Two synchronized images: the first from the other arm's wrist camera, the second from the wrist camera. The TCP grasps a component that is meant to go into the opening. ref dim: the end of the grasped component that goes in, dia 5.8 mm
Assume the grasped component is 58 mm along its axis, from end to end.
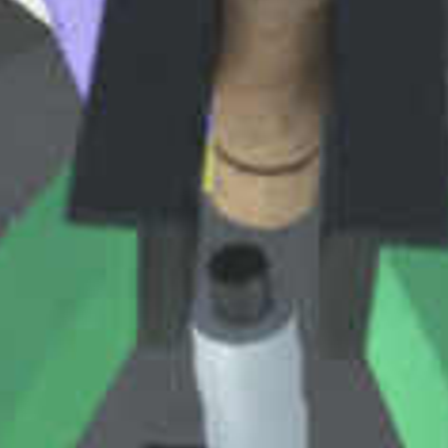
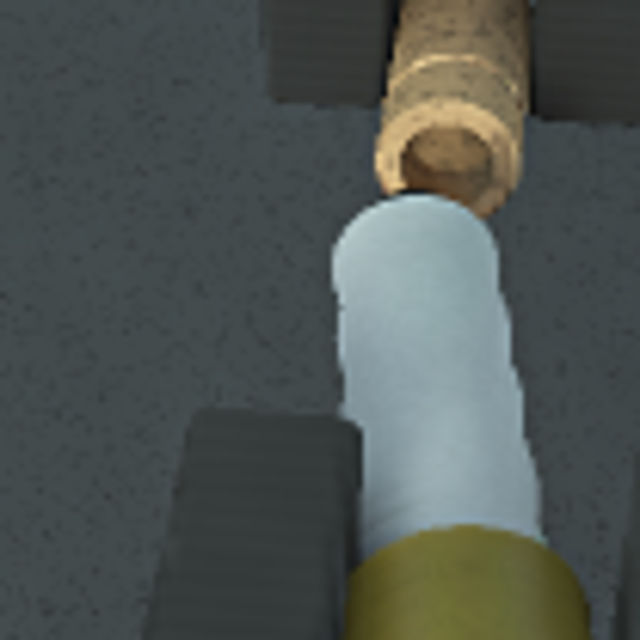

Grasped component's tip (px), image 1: (237, 263)
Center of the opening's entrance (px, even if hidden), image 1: (262, 193)
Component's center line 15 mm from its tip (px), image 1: (251, 381)
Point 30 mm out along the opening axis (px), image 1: (246, 427)
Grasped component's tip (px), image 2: (410, 225)
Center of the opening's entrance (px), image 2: (447, 166)
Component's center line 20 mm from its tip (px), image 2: (431, 402)
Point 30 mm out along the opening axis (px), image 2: (414, 426)
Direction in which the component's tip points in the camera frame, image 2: [-0.08, -0.49, 0.87]
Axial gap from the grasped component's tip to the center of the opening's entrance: 8 mm
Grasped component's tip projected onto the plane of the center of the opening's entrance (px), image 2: (419, 161)
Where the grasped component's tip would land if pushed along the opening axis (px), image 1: (241, 194)
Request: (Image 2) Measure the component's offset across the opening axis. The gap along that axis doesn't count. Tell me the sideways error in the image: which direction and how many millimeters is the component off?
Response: Left, 2 mm
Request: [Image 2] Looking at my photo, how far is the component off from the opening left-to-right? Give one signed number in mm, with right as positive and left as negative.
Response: -2 mm
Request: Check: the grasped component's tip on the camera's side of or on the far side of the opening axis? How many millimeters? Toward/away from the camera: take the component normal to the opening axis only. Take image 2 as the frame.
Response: 0 mm
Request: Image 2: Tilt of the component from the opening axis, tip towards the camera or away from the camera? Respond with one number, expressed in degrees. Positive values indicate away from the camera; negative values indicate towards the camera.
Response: 1
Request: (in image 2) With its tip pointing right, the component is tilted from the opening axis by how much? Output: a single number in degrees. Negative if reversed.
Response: -8
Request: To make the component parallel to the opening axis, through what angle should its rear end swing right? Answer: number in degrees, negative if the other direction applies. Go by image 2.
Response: -8
